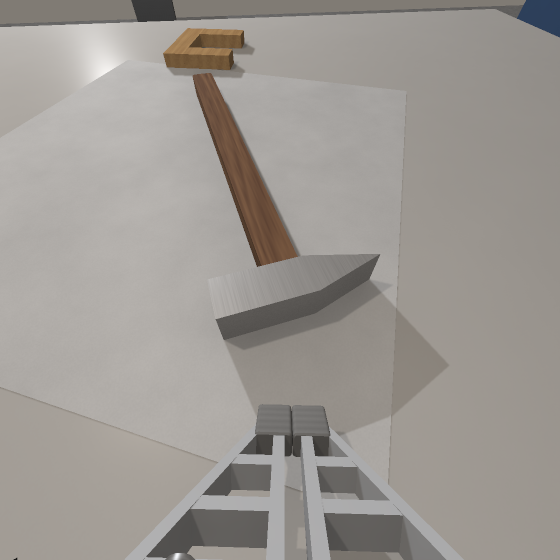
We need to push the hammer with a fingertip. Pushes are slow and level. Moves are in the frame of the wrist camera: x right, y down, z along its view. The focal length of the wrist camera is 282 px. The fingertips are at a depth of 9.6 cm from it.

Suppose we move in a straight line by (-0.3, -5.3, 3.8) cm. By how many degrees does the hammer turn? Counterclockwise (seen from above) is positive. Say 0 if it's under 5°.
0
